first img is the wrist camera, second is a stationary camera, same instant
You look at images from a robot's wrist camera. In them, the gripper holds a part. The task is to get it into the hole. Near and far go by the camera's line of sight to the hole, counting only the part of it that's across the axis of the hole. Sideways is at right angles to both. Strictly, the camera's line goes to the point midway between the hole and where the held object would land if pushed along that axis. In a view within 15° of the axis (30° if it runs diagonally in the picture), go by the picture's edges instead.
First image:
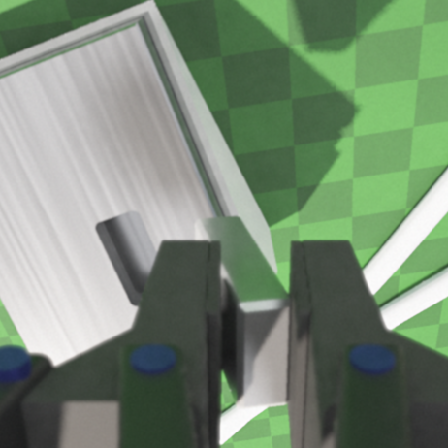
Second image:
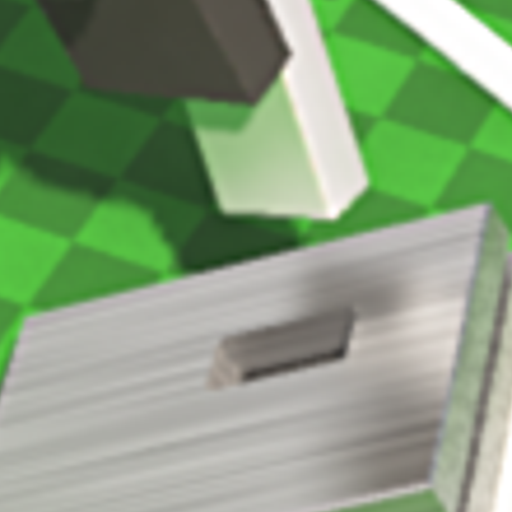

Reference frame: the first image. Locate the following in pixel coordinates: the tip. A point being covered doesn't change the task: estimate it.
(217, 261)
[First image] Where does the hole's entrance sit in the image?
(134, 260)
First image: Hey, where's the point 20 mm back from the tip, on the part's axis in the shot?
(244, 316)
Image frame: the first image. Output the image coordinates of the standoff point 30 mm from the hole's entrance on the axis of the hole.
(103, 343)
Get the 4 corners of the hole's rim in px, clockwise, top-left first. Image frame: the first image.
(92, 224), (137, 208), (175, 294), (132, 308)
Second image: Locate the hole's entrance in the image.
(281, 349)
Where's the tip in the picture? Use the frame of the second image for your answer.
(296, 203)
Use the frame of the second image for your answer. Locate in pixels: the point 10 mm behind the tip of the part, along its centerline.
(270, 124)
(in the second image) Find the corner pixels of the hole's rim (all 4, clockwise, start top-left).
(218, 338), (358, 304), (345, 359), (203, 393)
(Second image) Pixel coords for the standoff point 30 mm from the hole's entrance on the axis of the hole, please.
(158, 151)
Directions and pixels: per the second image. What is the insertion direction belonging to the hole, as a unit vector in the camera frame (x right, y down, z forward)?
[0.43, 0.78, 0.45]
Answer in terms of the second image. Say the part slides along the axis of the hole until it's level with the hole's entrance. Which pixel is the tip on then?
(324, 248)
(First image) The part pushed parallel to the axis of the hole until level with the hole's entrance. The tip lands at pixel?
(220, 245)
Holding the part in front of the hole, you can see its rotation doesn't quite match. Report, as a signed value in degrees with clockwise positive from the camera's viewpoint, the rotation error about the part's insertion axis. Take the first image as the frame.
+21 degrees
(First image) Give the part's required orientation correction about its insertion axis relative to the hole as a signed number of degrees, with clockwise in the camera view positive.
-21°
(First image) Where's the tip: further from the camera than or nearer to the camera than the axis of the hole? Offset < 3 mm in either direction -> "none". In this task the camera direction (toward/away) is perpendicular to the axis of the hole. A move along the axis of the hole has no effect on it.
nearer
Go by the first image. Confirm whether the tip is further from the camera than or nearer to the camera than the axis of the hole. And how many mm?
7.2 mm nearer
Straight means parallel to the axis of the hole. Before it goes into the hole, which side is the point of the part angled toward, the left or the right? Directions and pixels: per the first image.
It's angled toward the left.
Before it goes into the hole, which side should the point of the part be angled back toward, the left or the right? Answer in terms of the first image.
It should be angled back toward the right.
